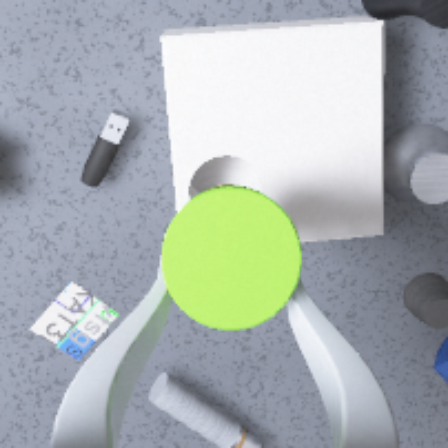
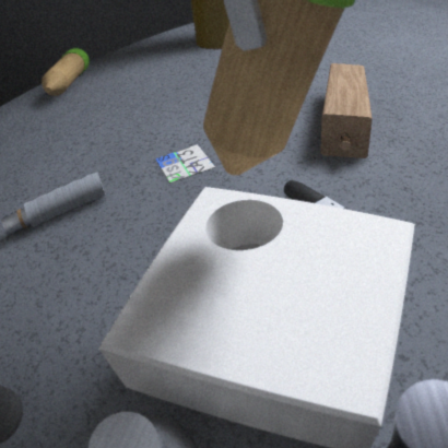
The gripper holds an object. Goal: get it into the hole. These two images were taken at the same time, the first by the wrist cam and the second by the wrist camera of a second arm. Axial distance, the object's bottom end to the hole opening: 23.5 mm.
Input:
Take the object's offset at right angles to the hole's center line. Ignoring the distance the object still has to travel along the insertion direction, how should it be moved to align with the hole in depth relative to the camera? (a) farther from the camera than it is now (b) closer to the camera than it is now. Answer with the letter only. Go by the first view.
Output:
b
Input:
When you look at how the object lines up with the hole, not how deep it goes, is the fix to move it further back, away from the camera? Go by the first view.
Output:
No
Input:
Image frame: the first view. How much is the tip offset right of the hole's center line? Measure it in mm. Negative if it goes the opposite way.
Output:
-1
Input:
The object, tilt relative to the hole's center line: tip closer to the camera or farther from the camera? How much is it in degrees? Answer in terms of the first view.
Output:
19.5 degrees farther
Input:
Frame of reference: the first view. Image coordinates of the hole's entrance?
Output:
(225, 190)
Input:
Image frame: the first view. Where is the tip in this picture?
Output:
(227, 221)
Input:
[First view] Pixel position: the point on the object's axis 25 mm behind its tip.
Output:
(228, 229)
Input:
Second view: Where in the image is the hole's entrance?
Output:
(244, 223)
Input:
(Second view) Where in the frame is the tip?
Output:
(233, 169)
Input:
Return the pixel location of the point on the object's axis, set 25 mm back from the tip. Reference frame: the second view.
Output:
(252, 110)
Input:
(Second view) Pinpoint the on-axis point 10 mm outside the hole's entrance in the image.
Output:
(241, 202)
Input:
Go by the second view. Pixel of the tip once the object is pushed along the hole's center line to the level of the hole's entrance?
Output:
(240, 220)
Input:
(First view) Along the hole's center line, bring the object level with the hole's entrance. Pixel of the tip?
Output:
(223, 196)
